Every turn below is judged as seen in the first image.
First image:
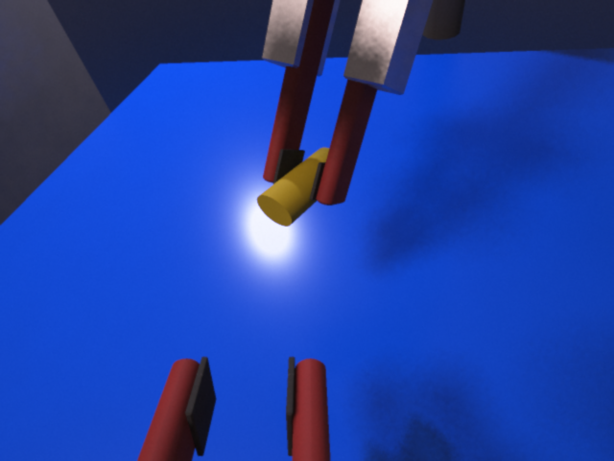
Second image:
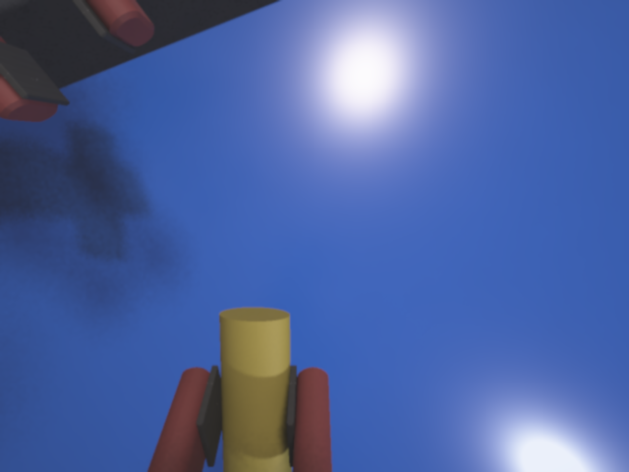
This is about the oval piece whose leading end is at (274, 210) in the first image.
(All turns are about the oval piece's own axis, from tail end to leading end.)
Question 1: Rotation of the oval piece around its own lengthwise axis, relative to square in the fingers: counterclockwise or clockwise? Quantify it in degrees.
15° clockwise

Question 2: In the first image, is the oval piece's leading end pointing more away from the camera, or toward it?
toward
